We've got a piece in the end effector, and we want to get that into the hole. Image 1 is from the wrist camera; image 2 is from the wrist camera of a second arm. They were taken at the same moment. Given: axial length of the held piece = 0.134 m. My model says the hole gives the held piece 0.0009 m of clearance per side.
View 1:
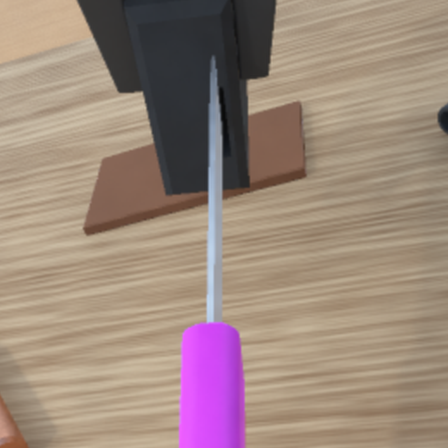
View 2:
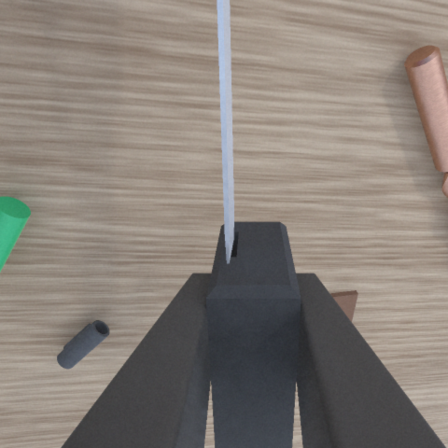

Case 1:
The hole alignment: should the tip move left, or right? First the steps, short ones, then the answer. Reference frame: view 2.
Tip at (230, 250), hole at (232, 243)
Gap along the axis ≈ 2.1 mm
Pushed straight in, it lands at (230, 257)
Its miss has a component of 2.3 px left
Scale that way ≈ 3.56 px/mm
Offset = 2.3 / 3.56 = 0.6 mm
Answer: right
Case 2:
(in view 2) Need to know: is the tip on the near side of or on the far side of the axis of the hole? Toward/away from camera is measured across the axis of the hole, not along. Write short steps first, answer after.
View 2: tip at (230, 250), hole at (232, 243)
View 1: tip at (216, 92), hole at (221, 124)
Let g be the gap along the axis, d the offset away from view 2's camera, and s the offset to the right in view 2
s ≈ -0.7 mm
In view 2 it looks -1.8 mm out along the axis: 0.92 g + 0.38 d = -1.8
In view 1 it looks -6.5 mm out along the axis: 0.61 g + 0.78 d + 0.14 s = -6.5
Solving: g = 2.1 mm, d = -9.9 mm
Answer: near side
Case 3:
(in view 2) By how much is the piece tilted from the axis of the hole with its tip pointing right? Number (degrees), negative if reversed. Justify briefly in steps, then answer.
Tip at (230, 250)
50 mm back along its center line: (224, 36)
If it were straight, that would be at (224, 36)
The difference has a component of 0.0 px right
At about 4.66 px/mm, that's 0.0 / 4.66 = 0.0 mm
Its tail end leans asin(0.0 / 50) = 0° that way
Answer: 0
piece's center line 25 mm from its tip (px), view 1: (216, 170)
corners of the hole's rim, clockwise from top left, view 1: (210, 88), (223, 86), (231, 156), (219, 158)
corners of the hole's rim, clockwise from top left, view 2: (229, 232), (238, 232), (236, 256), (225, 256)
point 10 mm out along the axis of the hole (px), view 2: (231, 210)
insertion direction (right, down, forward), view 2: [0.00, 0.90, 0.44]
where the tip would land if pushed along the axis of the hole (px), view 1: (216, 85)
